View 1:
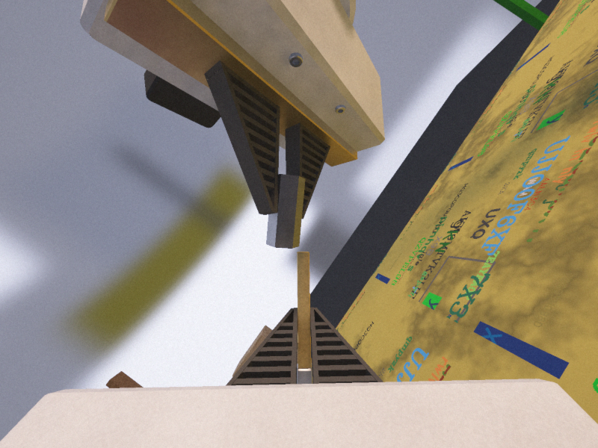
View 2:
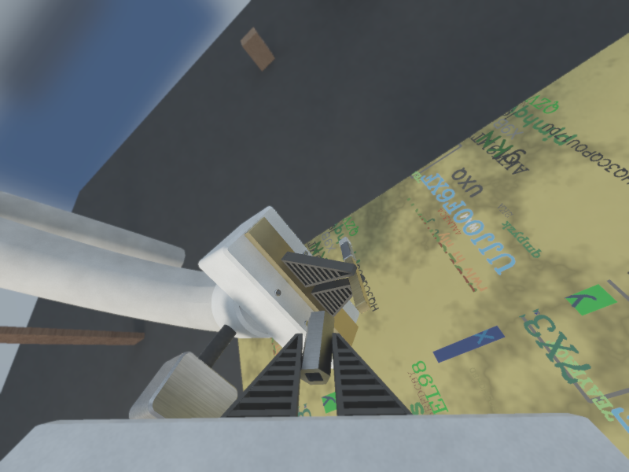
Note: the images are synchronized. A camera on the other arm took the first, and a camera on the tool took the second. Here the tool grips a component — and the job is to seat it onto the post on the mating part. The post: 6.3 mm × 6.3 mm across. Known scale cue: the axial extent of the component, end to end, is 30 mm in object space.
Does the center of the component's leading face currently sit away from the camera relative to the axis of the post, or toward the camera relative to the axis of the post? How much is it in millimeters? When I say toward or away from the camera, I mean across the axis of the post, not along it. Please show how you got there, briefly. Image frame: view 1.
View 1: leading end at (282,245), post at (303,251)
View 2: leading end at (321,318), post at (363,307)
Let g be the gap along the axis, d the offset away from view 1's camera, and s the offset to the right in view 1
s ≈ -9.7 mm
In view 1 it looks 2.7 mm out along the axis: 1.0 g - 0.04 d = 2.7
In view 2 it looks -22.8 mm across the axis (right is positive): 0.93 d + 0.38 s = -22.8
Solving: g = 1.9 mm, d = -20.6 mm
Answer: toward, 20.6 mm
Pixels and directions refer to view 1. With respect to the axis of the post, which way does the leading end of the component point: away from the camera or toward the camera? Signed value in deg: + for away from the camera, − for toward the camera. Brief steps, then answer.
Leading end at (282,245)
20 mm back along its center line: (286,199)
If it were straight, that would be at (282,201)
The difference has a component of 2.8 px toward the camera
At about 0.61 px/mm, that's 2.8 / 0.61 = 4.6 mm
Its tail end leans asin(4.6 / 20) = 13° that way, so its leading end points away from the camera
Answer: +13
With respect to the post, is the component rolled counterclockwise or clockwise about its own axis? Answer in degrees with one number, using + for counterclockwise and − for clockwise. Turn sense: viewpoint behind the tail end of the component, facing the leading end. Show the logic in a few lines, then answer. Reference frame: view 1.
Across its leading end, its midline runs from (270,243) to (296,247)
Matched to the post, that would run from (268,244) to (297,247)
So it's rolled about 21° clockwise
Answer: -21
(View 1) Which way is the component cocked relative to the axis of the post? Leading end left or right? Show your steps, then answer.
Leading end at (282,245)
20 mm back along its center line: (286,199)
If it were straight, that would be at (282,201)
The difference has a component of 4.3 px right
At about 2.28 px/mm, that's 4.3 / 2.28 = 1.9 mm
Its tail end leans asin(1.9 / 20) = 5° that way, so its leading end points left
Answer: left
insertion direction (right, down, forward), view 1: [0.01, 0.99, -0.17]
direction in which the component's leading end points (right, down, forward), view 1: [-0.09, 0.99, 0.06]
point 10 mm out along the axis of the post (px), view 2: (366,320)
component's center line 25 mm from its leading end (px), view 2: (315,365)
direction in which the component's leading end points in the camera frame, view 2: [0.10, -0.54, 0.83]
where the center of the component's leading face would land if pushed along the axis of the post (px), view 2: (321,316)
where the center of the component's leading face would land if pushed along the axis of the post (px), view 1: (282,249)
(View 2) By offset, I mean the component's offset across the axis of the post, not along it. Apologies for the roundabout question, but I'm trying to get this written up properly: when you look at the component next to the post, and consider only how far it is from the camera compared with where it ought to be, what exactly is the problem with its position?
It's too far from the camera
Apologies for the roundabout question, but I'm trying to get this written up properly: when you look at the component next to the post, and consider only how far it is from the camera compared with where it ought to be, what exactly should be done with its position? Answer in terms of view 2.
Move it closer to the camera
